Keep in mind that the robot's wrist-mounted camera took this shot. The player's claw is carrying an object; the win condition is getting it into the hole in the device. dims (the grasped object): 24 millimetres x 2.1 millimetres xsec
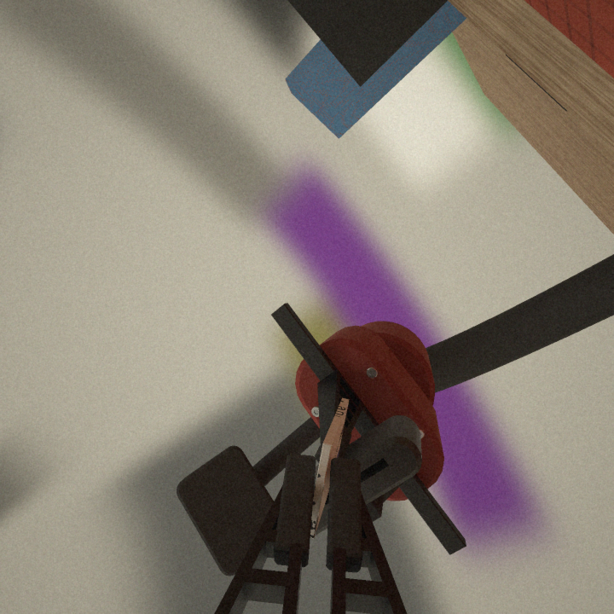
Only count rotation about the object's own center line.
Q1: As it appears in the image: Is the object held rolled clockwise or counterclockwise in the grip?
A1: clockwise
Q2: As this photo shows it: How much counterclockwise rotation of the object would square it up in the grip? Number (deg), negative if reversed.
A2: 7
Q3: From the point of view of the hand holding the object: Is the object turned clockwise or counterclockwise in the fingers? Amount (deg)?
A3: clockwise, 7°
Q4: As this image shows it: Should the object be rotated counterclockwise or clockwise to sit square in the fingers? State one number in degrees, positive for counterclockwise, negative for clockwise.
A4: 7
